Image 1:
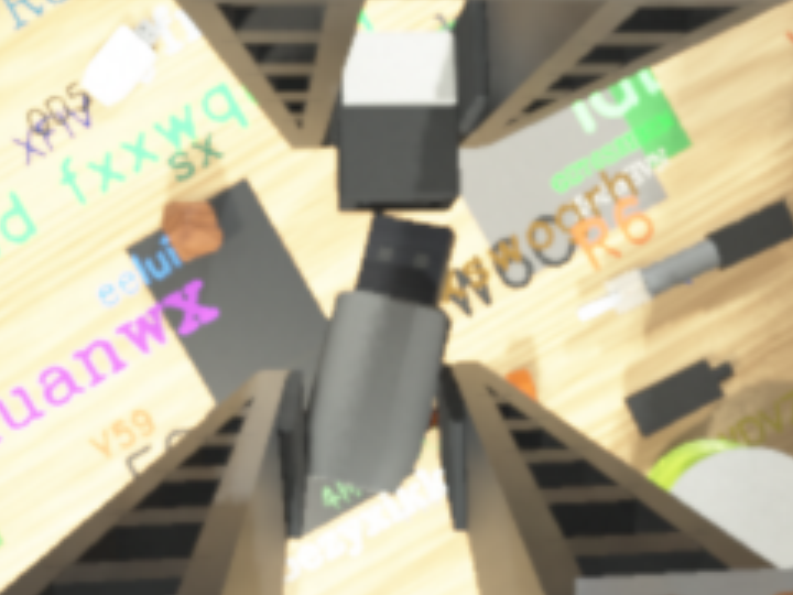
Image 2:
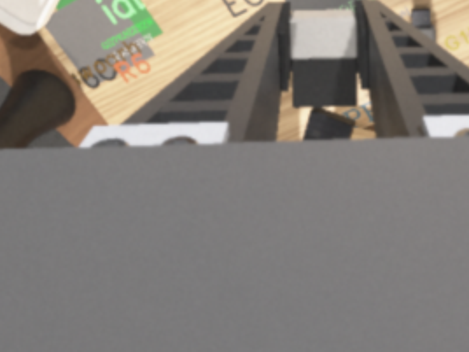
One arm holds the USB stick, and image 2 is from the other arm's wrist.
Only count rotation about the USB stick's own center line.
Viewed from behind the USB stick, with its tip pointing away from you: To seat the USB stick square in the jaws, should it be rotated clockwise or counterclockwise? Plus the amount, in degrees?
clockwise, 12 deg

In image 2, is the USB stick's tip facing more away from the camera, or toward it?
toward

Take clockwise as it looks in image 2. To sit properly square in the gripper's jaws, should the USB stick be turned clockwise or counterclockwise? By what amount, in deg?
counterclockwise, 12 deg
